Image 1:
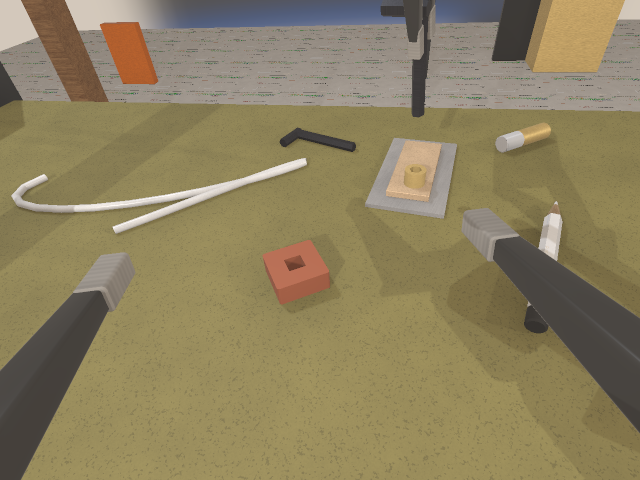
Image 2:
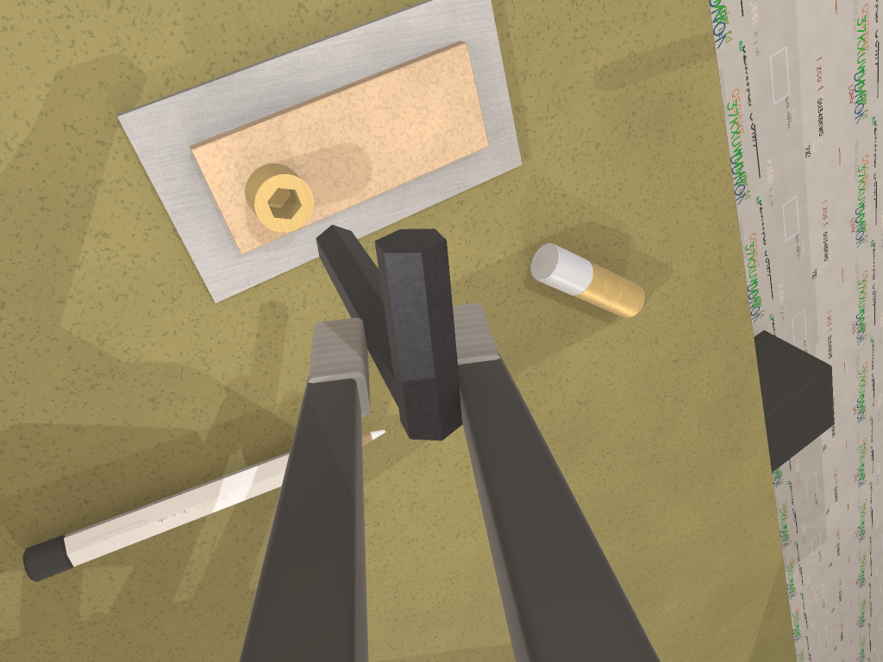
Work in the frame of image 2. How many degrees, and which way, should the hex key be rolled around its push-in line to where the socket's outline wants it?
10.9° counterclockwise.
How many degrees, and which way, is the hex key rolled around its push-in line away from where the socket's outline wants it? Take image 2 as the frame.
10.9° clockwise.
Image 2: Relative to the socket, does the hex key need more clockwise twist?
No.
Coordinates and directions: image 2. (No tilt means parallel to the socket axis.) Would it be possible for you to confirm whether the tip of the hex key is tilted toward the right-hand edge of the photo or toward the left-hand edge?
It is tilted toward the right-hand edge.
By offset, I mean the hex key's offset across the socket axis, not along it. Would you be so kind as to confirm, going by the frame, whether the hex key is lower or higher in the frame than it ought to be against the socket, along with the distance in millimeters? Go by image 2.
Higher, 3.2 mm
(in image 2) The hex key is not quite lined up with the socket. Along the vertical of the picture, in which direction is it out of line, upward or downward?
Upward
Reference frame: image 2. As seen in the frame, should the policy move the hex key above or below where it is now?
Below
